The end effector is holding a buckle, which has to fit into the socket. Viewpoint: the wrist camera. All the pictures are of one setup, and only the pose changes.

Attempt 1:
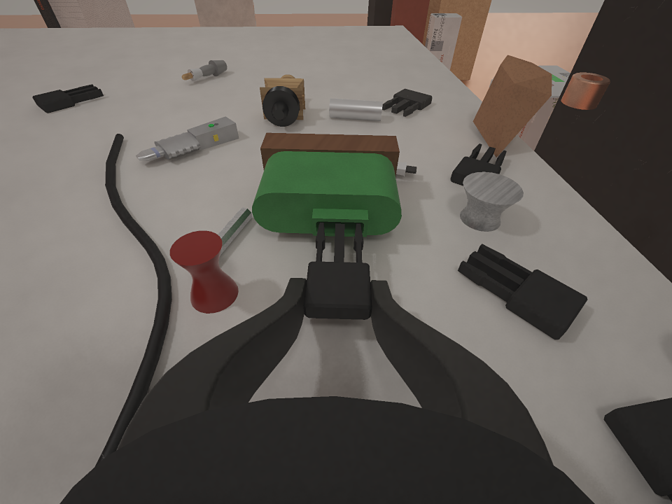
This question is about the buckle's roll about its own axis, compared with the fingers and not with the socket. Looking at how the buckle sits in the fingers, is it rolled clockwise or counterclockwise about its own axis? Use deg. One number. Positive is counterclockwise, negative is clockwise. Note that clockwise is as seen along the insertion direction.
0
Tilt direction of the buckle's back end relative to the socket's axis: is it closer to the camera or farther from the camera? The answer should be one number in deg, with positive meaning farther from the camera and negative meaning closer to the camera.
0
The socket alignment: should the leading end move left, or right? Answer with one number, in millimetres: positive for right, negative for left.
0.0
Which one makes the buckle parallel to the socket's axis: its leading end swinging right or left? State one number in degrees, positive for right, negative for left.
0
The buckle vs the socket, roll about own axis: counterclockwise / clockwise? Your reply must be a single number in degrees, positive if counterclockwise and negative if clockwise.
0
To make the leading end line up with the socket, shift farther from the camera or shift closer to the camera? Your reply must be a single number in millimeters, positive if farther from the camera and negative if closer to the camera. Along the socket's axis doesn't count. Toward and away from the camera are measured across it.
0.0

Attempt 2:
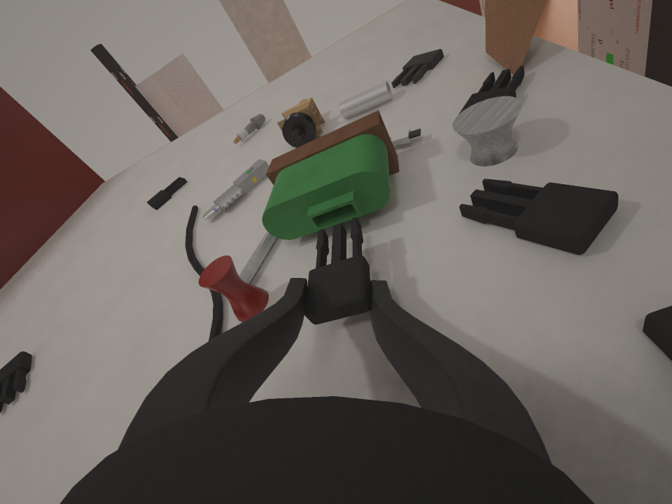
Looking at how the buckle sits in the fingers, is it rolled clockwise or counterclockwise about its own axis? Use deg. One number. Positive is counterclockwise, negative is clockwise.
26
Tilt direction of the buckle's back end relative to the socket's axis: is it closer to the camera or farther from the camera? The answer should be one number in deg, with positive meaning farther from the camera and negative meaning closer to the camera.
0
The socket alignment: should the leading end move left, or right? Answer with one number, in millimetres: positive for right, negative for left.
-3.5
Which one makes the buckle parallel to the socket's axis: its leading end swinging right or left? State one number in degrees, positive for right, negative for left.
3
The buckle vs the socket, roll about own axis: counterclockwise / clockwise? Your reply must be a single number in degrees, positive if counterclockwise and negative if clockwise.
-1
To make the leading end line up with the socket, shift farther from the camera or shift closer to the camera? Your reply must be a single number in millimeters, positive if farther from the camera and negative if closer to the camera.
2.4

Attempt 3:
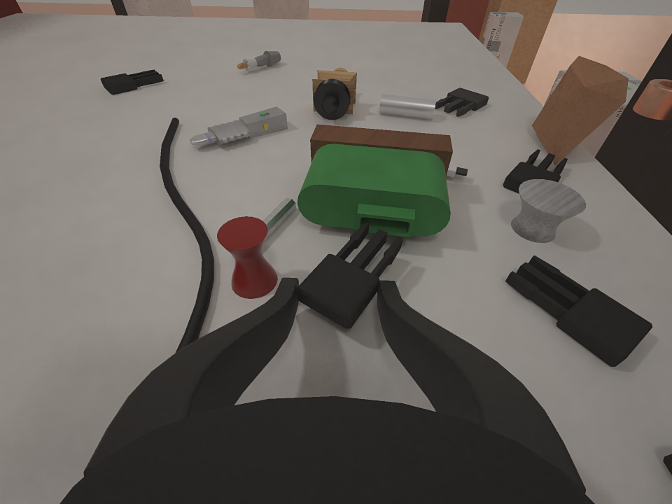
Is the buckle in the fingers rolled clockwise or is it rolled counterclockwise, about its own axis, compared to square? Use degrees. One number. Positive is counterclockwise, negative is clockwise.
1
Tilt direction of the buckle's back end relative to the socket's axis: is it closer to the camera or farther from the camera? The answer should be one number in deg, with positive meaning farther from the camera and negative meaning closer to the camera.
1
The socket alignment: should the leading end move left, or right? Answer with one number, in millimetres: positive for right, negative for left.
0.3
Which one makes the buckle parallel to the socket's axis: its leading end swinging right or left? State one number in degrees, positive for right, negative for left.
-25
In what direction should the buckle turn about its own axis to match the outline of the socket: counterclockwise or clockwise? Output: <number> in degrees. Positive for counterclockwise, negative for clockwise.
0
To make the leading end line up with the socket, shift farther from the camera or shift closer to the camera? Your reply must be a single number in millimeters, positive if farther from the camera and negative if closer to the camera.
-2.1

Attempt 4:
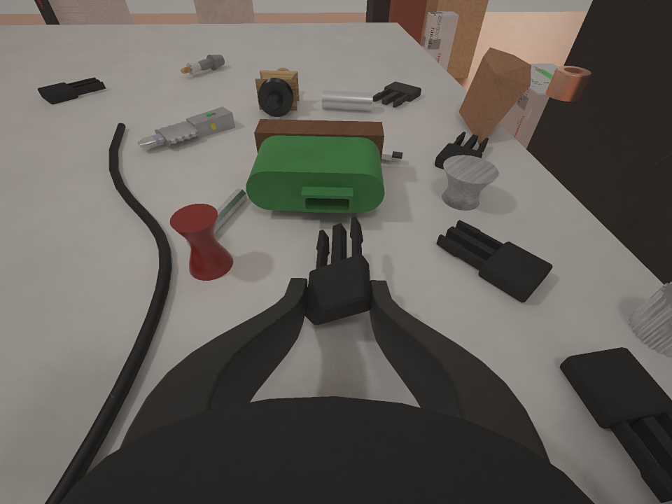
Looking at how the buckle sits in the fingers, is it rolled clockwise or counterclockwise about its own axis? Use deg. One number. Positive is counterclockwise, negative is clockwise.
29
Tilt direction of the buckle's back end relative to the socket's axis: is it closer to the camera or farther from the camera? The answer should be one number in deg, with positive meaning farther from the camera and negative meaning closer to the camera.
0
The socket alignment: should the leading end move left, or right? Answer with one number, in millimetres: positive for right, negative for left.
-7.1
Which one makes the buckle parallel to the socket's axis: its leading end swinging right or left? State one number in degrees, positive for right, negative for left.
0
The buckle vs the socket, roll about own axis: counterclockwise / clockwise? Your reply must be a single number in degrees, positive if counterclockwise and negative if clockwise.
29

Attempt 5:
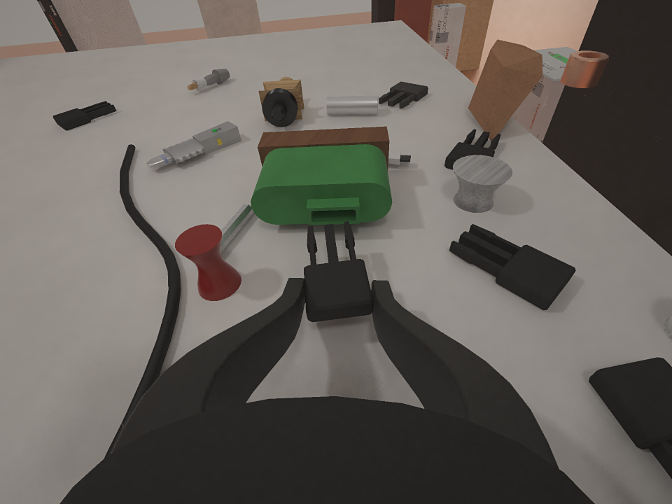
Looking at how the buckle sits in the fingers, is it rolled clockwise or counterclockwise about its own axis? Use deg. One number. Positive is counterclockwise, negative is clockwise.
5
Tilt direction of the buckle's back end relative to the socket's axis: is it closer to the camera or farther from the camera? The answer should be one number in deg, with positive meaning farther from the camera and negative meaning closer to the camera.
-1
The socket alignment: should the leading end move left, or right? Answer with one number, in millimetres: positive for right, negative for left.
2.0
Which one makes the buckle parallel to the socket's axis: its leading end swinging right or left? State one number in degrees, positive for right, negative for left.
8
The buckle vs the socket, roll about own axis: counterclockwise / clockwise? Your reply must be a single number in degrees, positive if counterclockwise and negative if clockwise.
1
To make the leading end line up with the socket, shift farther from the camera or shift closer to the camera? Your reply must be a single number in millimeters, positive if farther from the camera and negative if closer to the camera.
1.4
